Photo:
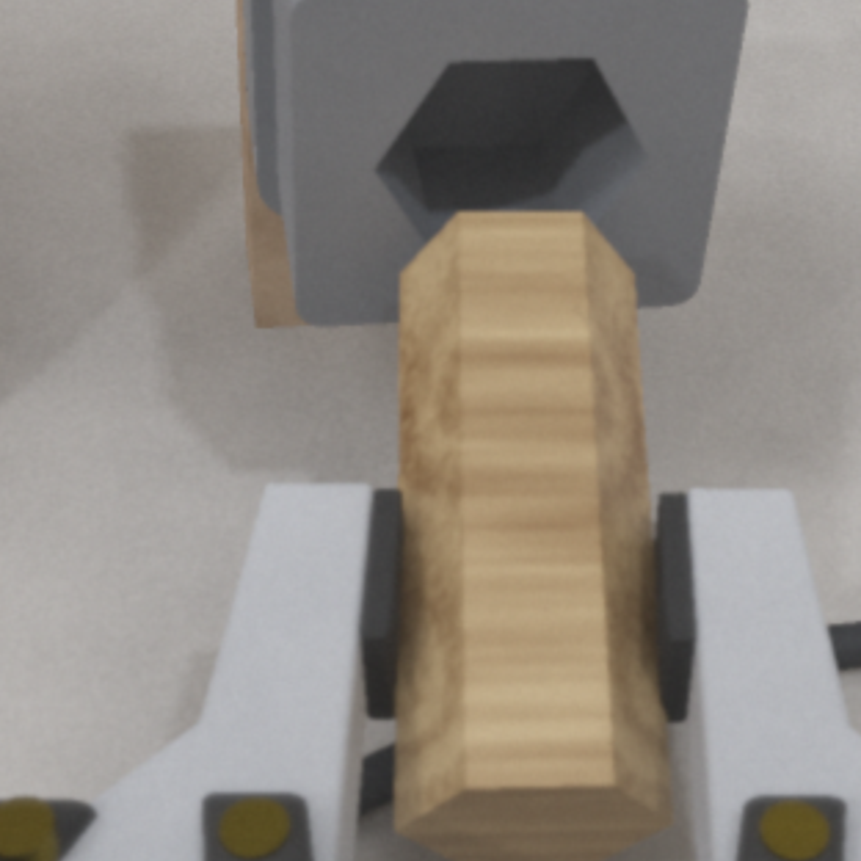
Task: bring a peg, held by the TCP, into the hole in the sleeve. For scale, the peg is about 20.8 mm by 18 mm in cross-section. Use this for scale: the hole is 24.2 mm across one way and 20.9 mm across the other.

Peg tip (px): (517, 274)
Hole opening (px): (513, 164)
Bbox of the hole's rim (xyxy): [382, 58, 642, 261]
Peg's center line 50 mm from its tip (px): (535, 820)
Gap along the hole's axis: 3 mm
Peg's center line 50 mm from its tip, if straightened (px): (643, 725)
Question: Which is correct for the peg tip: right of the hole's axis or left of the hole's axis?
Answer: Left
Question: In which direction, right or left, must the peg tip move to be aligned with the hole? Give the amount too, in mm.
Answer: Right, 2 mm
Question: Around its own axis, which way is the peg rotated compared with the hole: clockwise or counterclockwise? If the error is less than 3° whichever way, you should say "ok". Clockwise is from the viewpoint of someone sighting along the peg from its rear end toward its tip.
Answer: Counterclockwise
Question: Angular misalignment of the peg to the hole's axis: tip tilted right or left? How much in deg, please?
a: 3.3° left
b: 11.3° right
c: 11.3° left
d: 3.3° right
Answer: b
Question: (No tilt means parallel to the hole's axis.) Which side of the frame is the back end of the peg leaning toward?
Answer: Left
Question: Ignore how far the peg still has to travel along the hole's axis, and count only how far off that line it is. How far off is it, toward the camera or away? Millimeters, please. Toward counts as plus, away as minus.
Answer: -9 mm
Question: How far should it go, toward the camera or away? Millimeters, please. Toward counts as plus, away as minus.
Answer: +9 mm
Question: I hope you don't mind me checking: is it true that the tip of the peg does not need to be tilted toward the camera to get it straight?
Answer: Yes
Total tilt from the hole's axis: 17.1°
